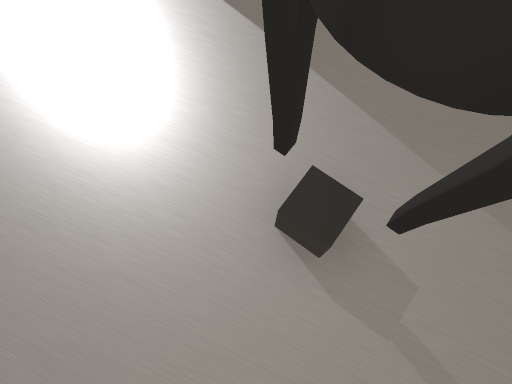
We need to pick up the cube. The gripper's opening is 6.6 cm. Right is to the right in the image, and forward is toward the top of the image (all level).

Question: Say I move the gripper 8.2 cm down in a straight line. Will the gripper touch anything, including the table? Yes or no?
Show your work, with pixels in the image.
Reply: Path of the gripper's tip: (339, 182) to (314, 221)
Height above the table: 7.5 cm to -0.6 cm
After 7.6 cm, a finger hits the table at (357, 239).
Answer: Yes
